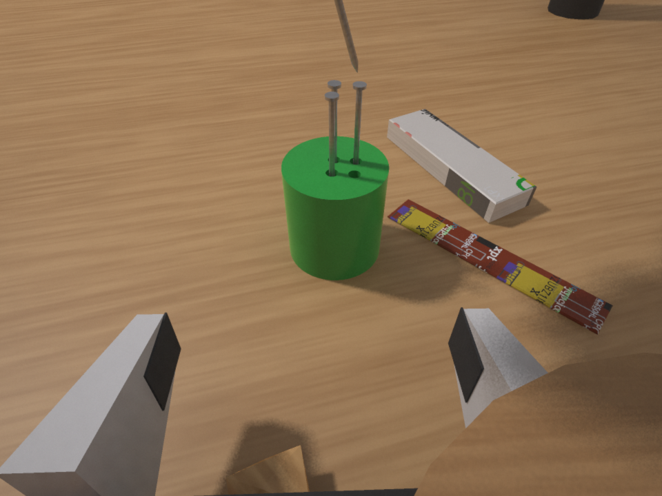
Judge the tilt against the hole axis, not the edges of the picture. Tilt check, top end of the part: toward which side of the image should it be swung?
Right
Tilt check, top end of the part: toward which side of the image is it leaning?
Left
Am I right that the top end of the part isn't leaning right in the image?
Yes
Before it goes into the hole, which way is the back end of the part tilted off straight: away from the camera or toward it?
The back end is tilted 8° toward the camera.
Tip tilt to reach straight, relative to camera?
8° toward the camera.
